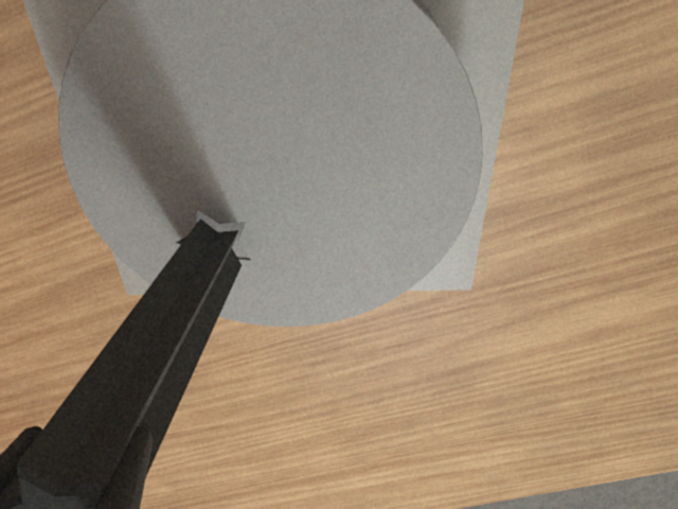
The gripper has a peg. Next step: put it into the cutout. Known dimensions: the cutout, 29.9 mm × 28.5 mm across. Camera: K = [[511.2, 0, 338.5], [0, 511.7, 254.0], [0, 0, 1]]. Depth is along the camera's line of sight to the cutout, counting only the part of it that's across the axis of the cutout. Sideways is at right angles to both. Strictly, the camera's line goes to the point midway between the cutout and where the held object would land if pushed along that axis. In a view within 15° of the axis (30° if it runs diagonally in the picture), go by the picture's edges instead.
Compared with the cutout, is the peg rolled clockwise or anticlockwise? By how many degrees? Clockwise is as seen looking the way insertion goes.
clockwise, 1°

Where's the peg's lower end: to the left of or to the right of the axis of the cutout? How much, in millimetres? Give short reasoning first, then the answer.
Tip at (214, 246), cutout at (215, 241)
Gap along the axis ≈ 2.1 mm
Pushed straight in, it lands at (215, 242)
Its miss has a component of 0.5 px to the right
Scale that way ≈ 2.67 px/mm
Offset = 0.5 / 2.67 = 0.2 mm
Final answer: right, 0.2 mm

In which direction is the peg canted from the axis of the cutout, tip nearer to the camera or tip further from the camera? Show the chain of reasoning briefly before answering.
If it were straight, the peg would be seen about 38° from end-on
It's seen about 29° from end-on
Its back end leans 38 - 29 = 9° nearer to the camera, so its tip points further from the camera
Final answer: further

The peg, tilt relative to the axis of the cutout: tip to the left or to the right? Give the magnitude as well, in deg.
right, 6°
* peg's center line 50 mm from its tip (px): (171, 318)
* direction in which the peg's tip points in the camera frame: [0.04, -0.44, 0.90]
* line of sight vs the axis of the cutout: 38°
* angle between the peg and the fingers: 4°
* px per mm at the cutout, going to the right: 2.7
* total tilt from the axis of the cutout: 11°
